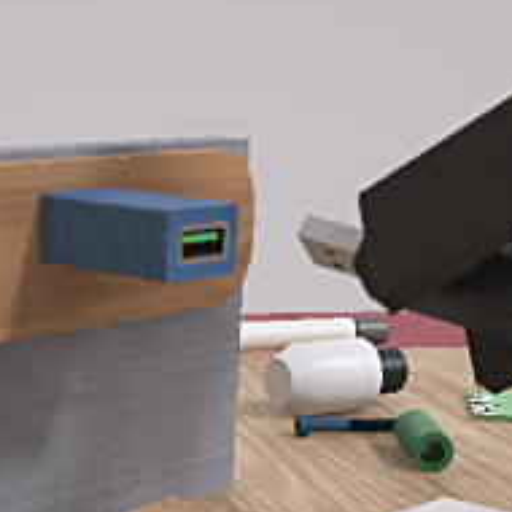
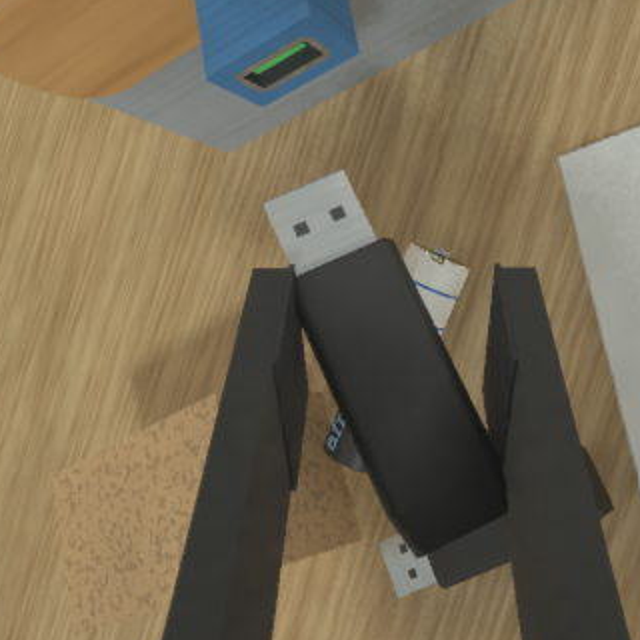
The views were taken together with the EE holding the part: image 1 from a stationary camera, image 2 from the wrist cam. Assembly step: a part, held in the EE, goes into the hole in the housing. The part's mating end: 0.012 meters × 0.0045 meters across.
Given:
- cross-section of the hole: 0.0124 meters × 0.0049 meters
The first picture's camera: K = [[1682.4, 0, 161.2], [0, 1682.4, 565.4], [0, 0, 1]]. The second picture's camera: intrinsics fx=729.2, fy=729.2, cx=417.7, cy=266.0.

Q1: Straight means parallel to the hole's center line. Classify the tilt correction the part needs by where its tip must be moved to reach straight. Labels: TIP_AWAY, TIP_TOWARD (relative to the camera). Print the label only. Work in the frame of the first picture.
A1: TIP_AWAY
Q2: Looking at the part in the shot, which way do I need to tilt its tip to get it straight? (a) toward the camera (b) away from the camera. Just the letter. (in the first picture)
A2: b
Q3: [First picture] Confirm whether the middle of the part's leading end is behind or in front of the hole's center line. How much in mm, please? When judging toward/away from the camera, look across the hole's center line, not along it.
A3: 1.4 mm behind
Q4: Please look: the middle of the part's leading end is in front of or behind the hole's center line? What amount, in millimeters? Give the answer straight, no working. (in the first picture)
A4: 1.4 mm behind
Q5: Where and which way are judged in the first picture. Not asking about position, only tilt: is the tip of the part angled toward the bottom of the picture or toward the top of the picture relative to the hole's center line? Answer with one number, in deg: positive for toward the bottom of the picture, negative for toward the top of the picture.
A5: -8
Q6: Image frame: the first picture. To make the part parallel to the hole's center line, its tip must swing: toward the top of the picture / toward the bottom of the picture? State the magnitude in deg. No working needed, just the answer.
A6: 8 deg down
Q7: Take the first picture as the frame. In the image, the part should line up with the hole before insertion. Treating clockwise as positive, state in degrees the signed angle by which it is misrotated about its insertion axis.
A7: +33°
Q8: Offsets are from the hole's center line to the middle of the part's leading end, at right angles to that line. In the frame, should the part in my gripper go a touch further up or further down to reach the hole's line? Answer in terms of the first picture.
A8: down
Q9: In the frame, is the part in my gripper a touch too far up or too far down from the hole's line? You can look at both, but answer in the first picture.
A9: up
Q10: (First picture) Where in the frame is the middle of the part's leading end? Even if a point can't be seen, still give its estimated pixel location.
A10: [310, 239]
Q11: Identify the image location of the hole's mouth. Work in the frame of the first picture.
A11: [203, 243]
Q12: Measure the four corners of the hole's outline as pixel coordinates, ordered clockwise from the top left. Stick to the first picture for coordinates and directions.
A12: [182, 232], [224, 227], [223, 253], [181, 259]
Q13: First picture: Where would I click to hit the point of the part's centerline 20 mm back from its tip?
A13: [413, 269]
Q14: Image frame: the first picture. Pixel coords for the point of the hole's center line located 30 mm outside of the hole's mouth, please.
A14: [337, 262]
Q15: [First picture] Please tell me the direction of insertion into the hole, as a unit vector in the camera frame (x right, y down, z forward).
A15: [-0.76, -0.23, 0.61]
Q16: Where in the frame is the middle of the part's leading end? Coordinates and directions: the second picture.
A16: [304, 190]
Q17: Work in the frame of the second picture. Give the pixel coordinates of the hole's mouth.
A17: [283, 65]
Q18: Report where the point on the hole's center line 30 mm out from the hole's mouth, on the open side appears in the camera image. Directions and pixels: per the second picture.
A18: [316, 248]
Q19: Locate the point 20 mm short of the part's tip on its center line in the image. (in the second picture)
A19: [364, 319]
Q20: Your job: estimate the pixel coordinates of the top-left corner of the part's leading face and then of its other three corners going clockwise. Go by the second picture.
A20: [261, 202], [343, 168], [344, 179], [266, 213]
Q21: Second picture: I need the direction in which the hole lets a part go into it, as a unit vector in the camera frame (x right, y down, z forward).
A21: [-0.21, -0.94, 0.28]
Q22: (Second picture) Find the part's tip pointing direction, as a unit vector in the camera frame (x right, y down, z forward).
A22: [-0.43, -0.88, 0.21]
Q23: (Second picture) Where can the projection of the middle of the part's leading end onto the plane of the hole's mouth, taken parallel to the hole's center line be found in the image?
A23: [279, 52]
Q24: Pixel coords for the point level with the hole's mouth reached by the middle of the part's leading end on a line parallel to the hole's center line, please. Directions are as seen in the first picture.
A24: [210, 225]
